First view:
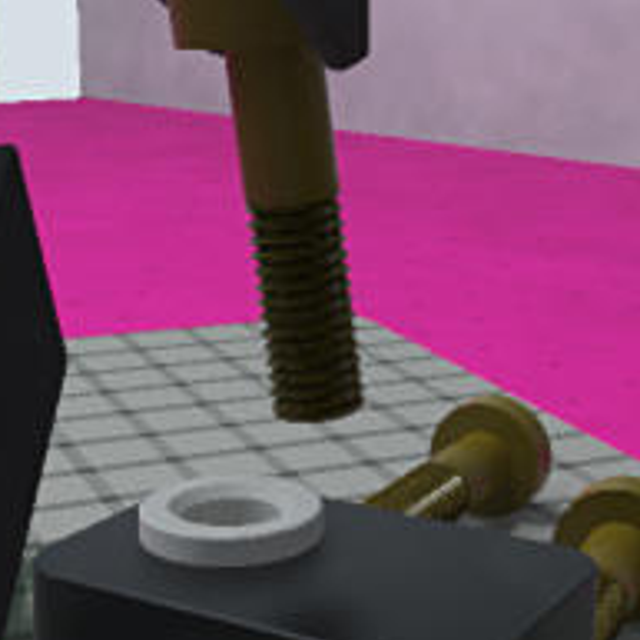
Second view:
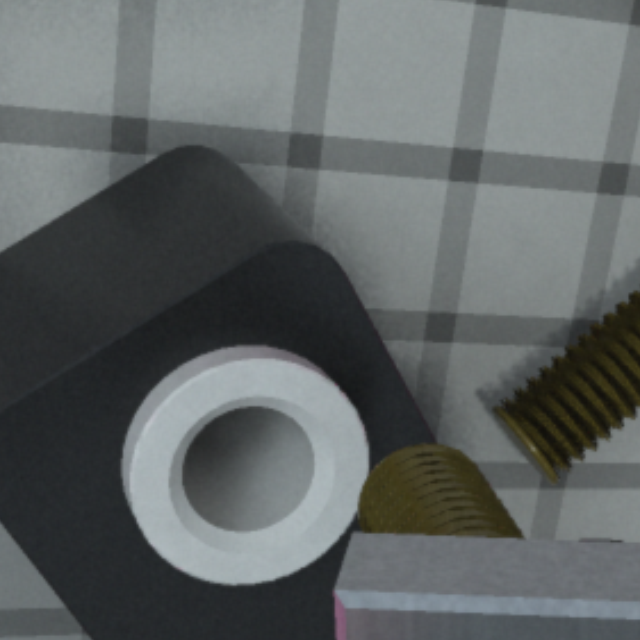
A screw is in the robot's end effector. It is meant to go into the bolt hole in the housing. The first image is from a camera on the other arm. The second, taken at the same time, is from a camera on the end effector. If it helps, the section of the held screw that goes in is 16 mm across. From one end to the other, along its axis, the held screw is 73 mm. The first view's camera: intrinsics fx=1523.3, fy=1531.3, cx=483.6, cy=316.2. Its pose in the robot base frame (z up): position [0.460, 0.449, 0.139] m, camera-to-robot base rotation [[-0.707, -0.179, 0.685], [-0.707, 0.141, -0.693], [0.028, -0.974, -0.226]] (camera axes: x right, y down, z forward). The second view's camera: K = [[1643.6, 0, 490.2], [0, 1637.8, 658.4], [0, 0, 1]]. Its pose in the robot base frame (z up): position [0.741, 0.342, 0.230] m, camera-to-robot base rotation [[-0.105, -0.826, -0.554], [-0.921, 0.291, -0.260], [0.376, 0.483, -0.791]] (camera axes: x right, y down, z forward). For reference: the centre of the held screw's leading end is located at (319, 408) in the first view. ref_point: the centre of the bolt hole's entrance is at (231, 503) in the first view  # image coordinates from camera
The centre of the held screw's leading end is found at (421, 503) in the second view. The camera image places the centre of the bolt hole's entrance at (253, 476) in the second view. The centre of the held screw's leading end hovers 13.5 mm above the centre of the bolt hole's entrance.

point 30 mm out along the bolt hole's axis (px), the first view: (229, 323)
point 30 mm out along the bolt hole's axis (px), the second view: (328, 588)
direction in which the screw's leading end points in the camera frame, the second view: [-0.26, -0.47, 0.84]
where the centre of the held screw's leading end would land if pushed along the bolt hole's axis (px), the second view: (384, 459)
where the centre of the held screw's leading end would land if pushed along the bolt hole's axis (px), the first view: (319, 485)

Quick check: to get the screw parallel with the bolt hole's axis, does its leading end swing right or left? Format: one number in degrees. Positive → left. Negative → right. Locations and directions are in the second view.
7

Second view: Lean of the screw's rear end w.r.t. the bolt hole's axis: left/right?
left

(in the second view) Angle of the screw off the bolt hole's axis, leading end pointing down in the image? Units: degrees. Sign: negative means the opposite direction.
2
